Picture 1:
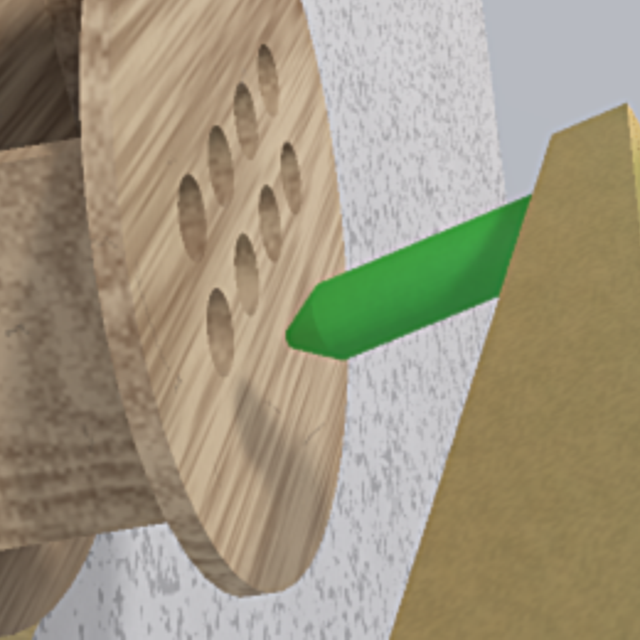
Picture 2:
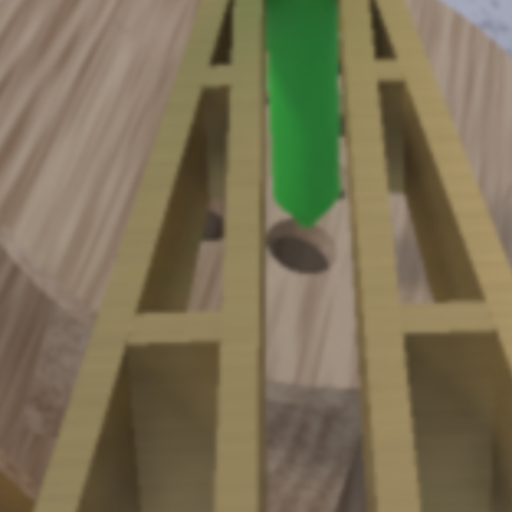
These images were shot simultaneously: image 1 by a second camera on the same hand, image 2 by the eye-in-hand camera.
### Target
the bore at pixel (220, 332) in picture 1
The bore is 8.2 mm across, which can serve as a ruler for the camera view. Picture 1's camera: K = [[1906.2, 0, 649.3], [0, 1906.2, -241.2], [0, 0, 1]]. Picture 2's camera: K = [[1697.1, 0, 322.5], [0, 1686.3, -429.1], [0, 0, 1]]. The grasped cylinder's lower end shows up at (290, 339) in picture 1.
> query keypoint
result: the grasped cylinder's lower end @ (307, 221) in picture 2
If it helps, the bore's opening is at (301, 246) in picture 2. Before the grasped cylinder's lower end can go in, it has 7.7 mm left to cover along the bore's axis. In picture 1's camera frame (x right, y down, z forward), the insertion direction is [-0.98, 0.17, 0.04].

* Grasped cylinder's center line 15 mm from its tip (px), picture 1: (435, 278)
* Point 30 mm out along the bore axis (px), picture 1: (534, 279)
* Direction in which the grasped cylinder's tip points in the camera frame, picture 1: [-0.90, 0.41, 0.14]
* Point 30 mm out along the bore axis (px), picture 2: (370, 33)
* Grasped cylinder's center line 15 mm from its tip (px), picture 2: (304, 110)
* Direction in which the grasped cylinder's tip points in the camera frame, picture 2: [0.02, 0.92, 0.39]
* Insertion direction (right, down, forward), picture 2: [-0.25, 0.90, 0.37]
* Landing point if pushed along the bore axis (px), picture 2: (290, 274)
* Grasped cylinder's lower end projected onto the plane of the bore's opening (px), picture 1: (208, 352)
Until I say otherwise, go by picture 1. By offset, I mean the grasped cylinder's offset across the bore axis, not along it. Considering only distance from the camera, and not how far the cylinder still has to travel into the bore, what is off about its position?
It is too close to the camera
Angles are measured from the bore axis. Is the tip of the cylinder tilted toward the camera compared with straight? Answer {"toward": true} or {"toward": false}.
{"toward": false}
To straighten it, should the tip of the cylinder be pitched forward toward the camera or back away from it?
The tip should be pitched forward toward the camera.
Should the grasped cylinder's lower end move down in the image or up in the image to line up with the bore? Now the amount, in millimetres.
1.6 mm up
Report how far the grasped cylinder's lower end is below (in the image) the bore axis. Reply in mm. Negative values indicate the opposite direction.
1.6
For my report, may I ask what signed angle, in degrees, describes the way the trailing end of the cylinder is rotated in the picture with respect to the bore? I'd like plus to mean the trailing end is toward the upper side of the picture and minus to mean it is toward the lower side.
+12°
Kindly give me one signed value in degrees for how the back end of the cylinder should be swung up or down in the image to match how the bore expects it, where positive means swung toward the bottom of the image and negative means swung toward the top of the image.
+12°
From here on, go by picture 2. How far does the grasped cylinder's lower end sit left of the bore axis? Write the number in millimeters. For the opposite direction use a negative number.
0.2
